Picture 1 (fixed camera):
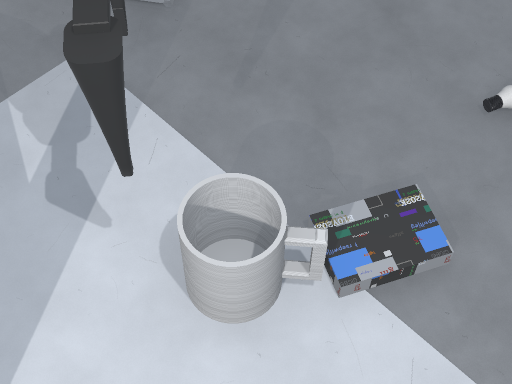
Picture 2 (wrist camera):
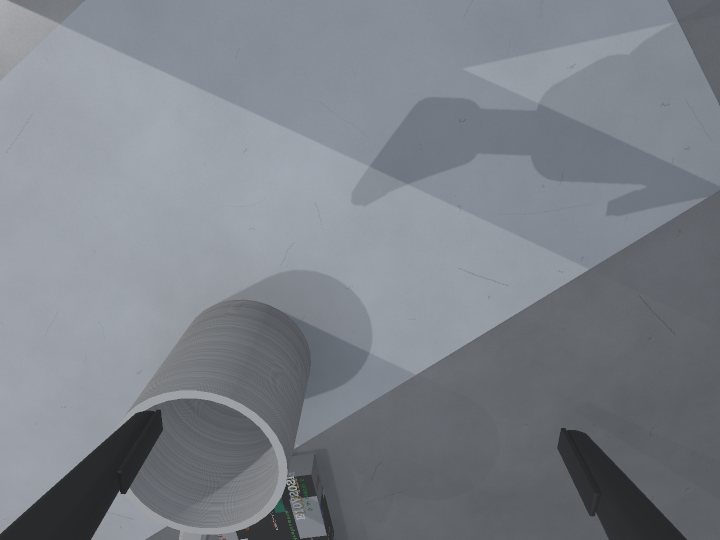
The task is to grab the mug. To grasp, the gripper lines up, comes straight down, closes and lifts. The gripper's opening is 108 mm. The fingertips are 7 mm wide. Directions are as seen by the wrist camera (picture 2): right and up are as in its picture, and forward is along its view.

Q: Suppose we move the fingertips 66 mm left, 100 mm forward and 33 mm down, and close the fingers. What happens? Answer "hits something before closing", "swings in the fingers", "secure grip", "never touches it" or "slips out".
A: secure grip

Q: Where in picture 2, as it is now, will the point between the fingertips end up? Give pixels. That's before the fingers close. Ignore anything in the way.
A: (214, 436)

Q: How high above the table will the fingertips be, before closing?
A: 57 mm
